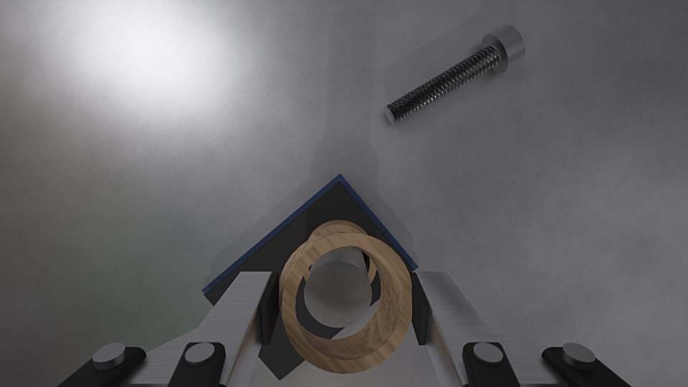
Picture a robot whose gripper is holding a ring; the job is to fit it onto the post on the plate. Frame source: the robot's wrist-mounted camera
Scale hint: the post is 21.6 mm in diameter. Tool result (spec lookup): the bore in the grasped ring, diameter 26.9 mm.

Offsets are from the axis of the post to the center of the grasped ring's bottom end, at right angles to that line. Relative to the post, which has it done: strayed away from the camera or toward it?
toward

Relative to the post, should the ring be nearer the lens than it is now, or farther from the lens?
Farther

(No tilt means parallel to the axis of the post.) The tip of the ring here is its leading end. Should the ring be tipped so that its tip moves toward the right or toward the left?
Its tip should move toward the right.

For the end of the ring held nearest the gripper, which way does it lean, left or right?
right

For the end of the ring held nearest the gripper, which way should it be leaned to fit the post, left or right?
left

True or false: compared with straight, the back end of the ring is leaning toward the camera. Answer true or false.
true
